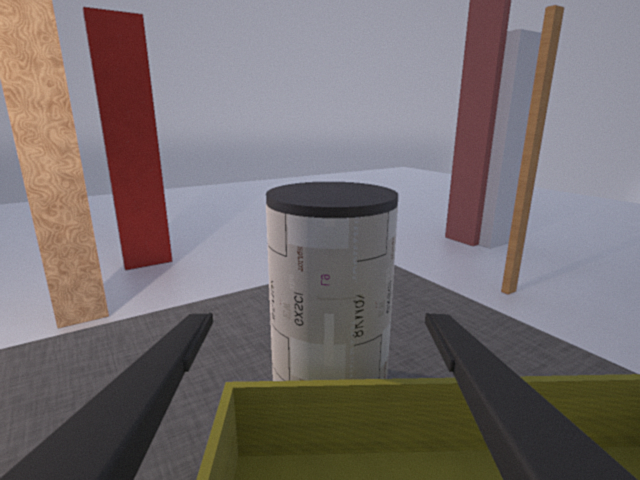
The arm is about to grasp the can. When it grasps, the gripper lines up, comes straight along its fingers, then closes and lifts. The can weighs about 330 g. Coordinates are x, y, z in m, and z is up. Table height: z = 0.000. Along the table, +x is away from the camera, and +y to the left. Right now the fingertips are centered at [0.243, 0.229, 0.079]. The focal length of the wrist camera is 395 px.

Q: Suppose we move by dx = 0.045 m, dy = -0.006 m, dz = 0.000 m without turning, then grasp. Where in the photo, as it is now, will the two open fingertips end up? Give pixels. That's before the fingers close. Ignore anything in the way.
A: [247, 275] and [414, 276]

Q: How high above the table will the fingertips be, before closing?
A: 0.078 m

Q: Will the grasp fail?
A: No.

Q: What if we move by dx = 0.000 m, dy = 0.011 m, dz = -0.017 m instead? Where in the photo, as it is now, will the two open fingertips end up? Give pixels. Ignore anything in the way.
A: [191, 352] and [396, 353]

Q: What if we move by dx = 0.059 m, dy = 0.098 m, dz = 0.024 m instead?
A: [55, 223] and [218, 224]
